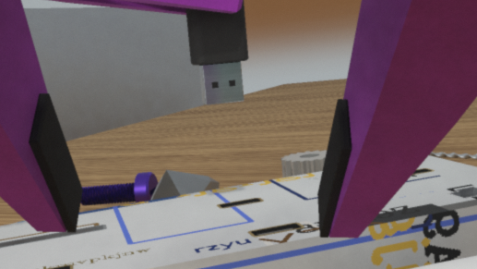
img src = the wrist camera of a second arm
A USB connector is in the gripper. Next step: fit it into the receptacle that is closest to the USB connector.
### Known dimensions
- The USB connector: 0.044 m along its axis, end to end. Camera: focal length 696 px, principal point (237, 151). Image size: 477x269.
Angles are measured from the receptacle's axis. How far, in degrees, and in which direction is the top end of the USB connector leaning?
2° to the right
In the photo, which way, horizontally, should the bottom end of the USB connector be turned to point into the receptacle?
Right
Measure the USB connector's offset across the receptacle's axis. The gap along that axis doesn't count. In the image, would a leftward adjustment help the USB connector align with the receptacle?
No
